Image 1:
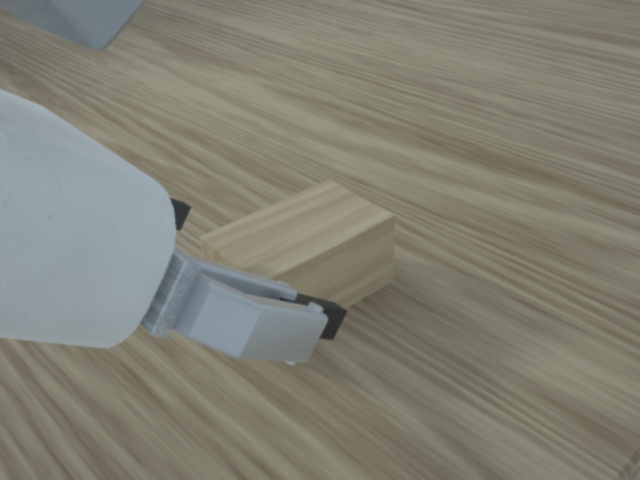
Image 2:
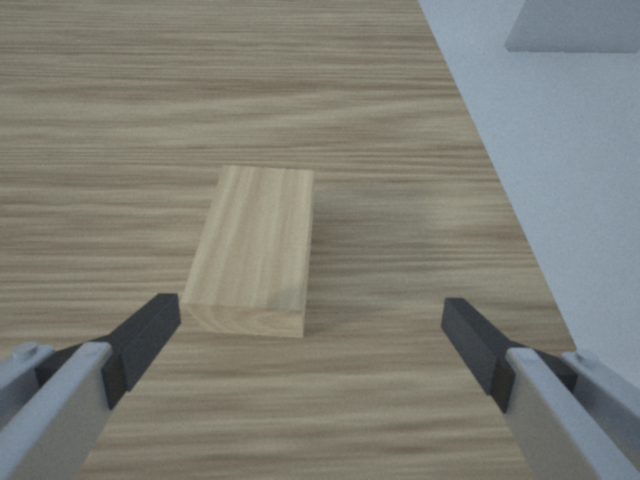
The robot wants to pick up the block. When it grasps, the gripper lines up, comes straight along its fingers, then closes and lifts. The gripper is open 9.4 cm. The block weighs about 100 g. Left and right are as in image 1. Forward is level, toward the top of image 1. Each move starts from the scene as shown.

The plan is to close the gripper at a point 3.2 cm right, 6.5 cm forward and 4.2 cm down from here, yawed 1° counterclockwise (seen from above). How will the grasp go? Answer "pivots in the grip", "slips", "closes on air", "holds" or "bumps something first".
holds

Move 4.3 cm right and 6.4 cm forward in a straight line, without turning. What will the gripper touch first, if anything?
Nothing

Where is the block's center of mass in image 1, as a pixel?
[300, 259]

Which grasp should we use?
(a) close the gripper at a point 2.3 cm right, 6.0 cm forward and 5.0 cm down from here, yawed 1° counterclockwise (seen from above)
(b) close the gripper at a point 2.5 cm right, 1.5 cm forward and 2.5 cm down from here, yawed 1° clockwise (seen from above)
(a)

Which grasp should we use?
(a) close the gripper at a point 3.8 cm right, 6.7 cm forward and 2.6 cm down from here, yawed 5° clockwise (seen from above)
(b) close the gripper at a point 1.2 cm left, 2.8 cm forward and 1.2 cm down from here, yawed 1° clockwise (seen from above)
(a)

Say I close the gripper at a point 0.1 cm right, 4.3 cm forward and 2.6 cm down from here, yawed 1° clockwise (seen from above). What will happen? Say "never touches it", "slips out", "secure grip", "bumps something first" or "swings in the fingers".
secure grip

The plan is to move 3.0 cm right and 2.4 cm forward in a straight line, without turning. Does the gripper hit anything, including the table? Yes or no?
No

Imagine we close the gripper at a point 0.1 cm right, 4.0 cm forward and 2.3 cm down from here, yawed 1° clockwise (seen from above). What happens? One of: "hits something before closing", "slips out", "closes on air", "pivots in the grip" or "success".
success

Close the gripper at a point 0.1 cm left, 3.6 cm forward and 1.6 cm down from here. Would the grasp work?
Yes

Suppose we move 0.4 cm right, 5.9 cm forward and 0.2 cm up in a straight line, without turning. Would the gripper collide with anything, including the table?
No.
